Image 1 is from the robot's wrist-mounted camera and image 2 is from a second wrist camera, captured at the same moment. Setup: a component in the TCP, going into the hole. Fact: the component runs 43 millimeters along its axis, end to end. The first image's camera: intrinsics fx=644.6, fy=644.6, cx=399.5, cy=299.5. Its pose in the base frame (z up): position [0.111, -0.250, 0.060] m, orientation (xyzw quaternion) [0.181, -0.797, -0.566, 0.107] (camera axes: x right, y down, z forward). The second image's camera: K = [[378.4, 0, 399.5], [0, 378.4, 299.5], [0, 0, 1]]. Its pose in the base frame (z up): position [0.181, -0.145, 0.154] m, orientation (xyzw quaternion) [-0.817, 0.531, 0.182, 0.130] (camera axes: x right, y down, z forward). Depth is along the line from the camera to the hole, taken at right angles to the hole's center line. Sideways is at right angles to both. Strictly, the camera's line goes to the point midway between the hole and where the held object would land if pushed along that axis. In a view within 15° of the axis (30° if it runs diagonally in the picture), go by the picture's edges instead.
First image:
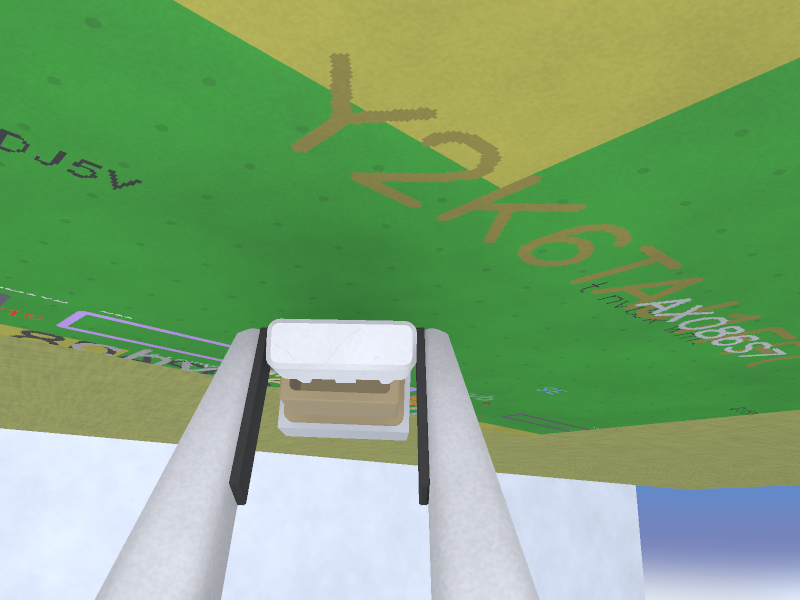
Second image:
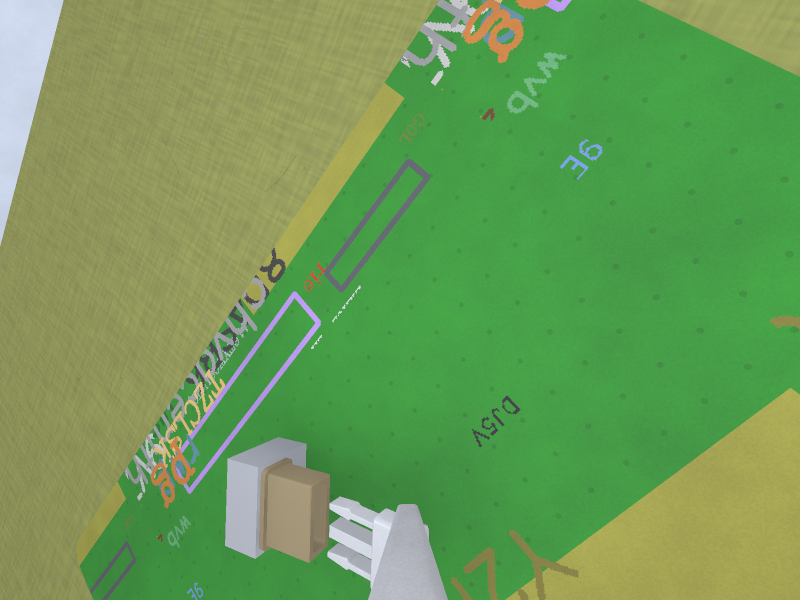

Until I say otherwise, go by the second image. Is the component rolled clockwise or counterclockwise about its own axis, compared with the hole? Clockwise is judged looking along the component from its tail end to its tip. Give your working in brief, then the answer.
Across its tip, its midline runs from (333, 552) to (335, 499)
Matched to the hole, that would run from (332, 553) to (335, 499)
So it's rolled about 2° counterclockwise
Answer: counterclockwise

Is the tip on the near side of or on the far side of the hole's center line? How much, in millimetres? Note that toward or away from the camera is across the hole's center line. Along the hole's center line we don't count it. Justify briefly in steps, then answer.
The second image: tip at (334, 526), hole at (320, 517)
The first image: tip at (346, 369), hole at (340, 376)
Let g be the gap along the axis, d the offset away from the second image's camera, and s the offset downward in the second image
s ≈ 1.5 mm
In the second image it looks 6.8 mm out along the axis: 0.85 g + 0.52 d = 6.8
In the first image it looks 1.9 mm across the axis (right is positive): 0.8 d + 0.6 s = 1.9
Solving: g = 7.2 mm, d = 1.2 mm
Answer: far side, 1.2 mm

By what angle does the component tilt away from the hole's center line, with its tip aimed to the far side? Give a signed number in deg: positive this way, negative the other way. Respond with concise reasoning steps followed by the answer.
Tip at (334, 526)
20 mm back along its center line: (372, 545)
If it were straight, that would be at (375, 540)
The difference has a component of 1.5 px to the near side
At about 1.04 px/mm, that's 1.5 / 1.04 = 1.4 mm
Its tail end leans asin(1.4 / 20) = 4° that way, so its tip points to the far side
Answer: 4

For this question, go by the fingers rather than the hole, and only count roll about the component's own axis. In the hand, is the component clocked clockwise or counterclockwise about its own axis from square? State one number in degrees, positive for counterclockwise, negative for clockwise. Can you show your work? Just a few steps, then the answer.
Across its tip, its midline runs from (333, 552) to (335, 499)
Square in the fingers, that would run from (333, 552) to (335, 499)
So it's rolled about 0°
Answer: 0

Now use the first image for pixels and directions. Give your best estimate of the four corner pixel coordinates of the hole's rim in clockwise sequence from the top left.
(291, 359), (391, 363), (389, 394), (288, 390)

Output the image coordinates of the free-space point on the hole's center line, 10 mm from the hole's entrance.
(338, 367)

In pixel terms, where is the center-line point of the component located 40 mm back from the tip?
(342, 345)

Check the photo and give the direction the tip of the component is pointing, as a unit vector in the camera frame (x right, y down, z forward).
[-0.06, 0.22, 0.97]

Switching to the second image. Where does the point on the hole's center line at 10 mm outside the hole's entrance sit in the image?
(339, 523)

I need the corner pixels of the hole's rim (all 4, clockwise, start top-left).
(314, 489), (327, 481), (325, 543), (312, 554)

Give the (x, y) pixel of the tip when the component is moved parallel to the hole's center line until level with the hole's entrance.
(320, 521)

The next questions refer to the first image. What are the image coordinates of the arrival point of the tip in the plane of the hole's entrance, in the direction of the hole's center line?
(347, 376)

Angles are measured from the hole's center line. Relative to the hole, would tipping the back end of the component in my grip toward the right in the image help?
No

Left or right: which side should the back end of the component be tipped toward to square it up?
Left

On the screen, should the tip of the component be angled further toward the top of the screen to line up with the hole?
No
